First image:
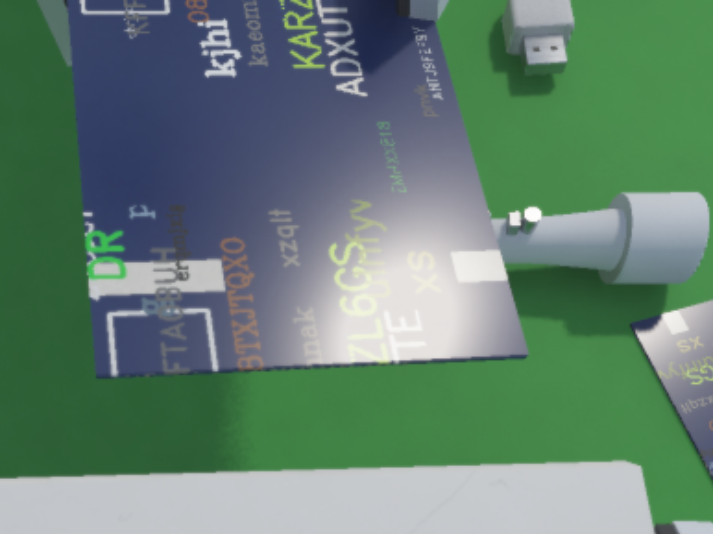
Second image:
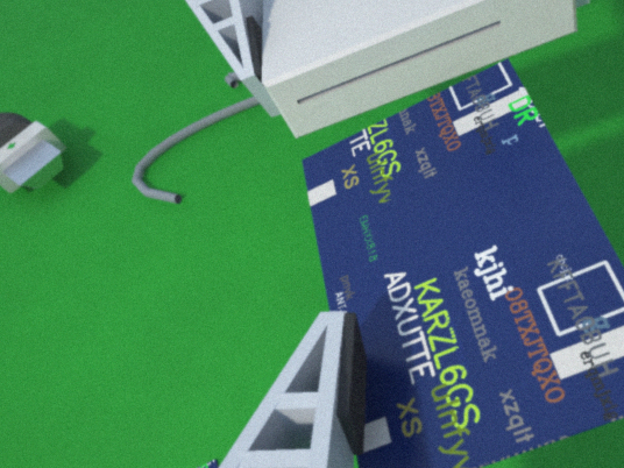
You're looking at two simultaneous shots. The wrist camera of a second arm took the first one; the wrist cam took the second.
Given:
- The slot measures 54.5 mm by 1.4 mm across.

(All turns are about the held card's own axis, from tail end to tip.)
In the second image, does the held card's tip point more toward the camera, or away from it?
away
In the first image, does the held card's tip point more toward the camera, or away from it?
toward
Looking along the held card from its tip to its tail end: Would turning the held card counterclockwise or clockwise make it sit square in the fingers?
counterclockwise
